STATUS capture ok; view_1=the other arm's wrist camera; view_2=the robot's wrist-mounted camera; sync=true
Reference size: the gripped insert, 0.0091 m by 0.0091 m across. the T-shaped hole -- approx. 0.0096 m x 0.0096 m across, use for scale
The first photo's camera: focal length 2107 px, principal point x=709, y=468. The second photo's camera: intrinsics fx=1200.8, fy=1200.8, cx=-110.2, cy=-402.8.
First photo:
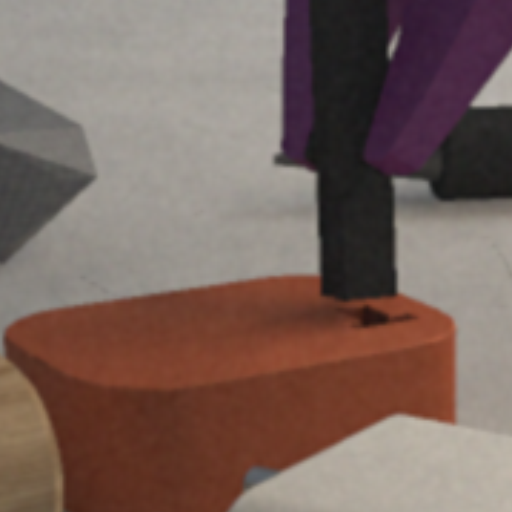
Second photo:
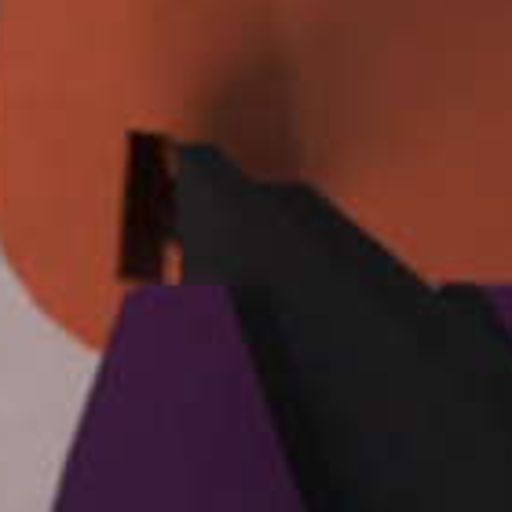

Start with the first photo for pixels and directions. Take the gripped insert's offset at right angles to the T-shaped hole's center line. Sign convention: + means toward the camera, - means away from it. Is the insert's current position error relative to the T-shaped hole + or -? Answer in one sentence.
The error is -.
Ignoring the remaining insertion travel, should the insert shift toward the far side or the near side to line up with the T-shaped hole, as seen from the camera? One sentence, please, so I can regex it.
It should shift toward the near side.
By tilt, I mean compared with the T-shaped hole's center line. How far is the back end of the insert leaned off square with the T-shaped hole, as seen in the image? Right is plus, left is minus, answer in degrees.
-2°
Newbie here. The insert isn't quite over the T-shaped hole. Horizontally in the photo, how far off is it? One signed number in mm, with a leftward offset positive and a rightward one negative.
+2.3 mm
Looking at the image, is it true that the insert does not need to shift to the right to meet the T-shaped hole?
No
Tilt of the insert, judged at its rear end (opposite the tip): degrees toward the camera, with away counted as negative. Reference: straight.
-10°
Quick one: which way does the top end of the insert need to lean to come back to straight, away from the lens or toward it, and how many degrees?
Toward the lens, 10°
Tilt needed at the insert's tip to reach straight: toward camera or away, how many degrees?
Away, 10°
